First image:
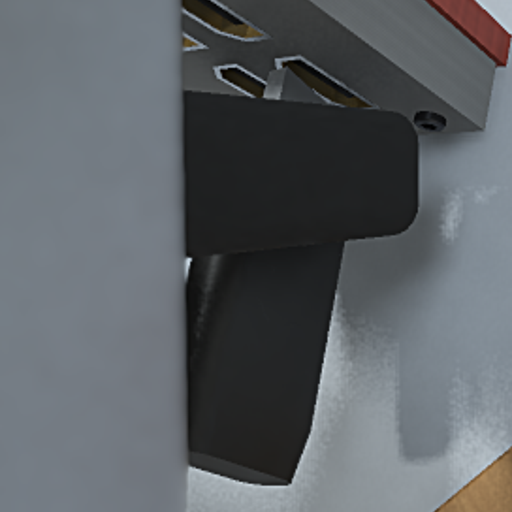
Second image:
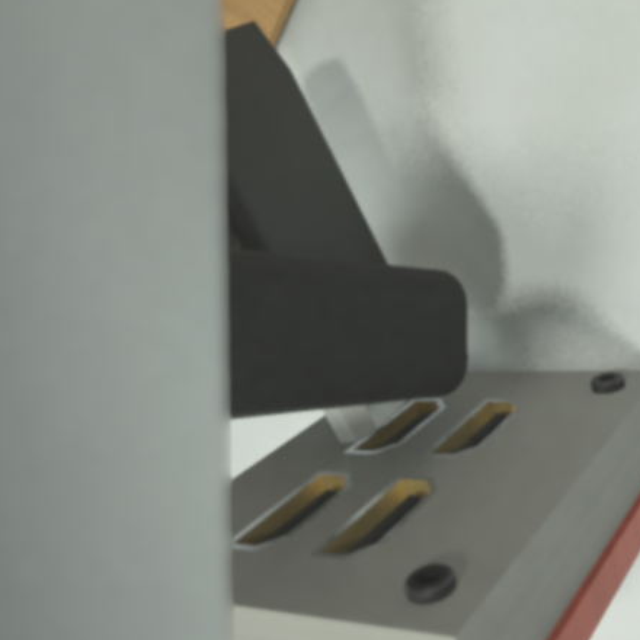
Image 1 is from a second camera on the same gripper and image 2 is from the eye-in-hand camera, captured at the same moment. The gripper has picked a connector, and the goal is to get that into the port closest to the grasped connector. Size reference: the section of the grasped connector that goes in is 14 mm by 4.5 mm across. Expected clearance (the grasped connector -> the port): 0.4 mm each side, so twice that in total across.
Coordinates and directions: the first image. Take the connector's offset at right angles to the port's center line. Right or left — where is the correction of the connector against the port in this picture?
Right
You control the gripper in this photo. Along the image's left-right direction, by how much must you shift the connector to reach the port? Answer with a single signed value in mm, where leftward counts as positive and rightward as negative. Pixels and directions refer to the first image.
-1.6 mm
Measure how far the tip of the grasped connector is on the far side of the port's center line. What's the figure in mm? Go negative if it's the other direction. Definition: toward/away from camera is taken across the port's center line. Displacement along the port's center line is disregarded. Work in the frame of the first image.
-1.5
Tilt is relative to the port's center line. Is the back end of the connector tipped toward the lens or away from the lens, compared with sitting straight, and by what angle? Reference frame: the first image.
Toward the lens, 13°
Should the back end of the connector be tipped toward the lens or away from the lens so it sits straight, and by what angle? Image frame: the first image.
Away from the lens, 13°
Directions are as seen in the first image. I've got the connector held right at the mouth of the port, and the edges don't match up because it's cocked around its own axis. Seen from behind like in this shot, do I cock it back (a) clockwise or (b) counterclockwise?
b
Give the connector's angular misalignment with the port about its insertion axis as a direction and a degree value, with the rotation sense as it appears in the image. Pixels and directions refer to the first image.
clockwise 3 deg
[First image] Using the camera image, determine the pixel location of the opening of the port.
(323, 85)
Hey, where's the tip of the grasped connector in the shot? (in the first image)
(307, 99)
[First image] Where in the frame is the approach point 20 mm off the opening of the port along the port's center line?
(289, 229)
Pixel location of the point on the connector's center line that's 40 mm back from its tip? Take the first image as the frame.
(239, 405)
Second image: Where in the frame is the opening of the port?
(402, 424)
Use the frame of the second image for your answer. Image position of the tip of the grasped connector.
(387, 410)
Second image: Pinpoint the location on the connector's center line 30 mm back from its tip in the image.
(269, 189)
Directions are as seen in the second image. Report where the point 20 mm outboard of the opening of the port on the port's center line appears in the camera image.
(364, 275)
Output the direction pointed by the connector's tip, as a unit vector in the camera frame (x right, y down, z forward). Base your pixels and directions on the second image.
[0.38, 0.85, 0.36]
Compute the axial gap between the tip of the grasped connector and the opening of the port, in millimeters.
3.0 mm
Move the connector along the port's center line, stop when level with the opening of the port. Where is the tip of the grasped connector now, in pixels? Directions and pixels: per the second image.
(393, 432)
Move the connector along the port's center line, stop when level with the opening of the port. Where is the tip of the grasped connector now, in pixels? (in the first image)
(312, 78)
